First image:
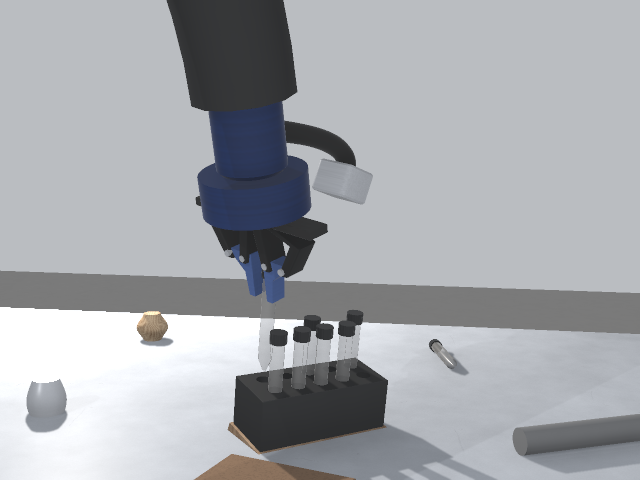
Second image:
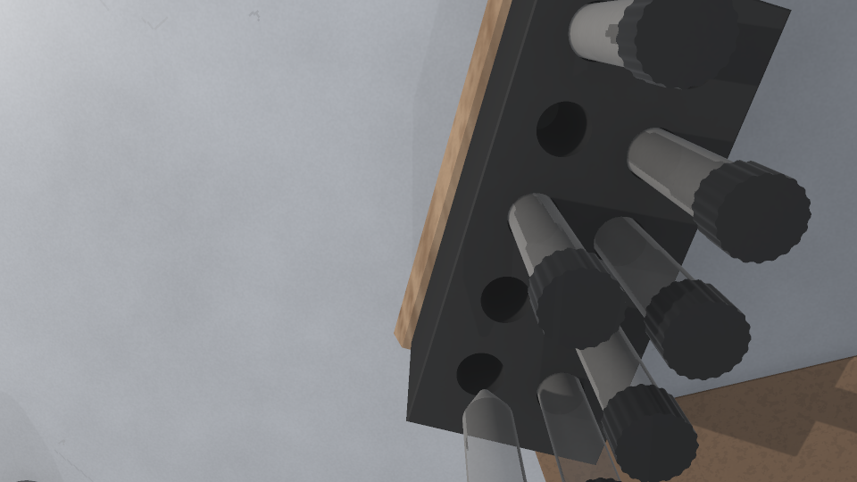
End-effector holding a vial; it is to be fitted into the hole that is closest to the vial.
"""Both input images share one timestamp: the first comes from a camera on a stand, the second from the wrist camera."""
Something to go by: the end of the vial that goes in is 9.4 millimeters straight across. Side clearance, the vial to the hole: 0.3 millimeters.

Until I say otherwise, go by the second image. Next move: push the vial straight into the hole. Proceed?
Yes. It's lined up and straight, so slide it straight in.
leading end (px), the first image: (264, 370)
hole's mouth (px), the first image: (263, 379)
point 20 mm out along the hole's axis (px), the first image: (265, 352)
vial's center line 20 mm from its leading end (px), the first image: (265, 342)
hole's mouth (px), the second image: (480, 374)
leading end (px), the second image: (484, 394)
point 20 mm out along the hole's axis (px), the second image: (488, 433)
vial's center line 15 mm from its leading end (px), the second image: (491, 441)
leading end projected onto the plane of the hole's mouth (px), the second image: (481, 375)
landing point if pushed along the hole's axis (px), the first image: (263, 379)
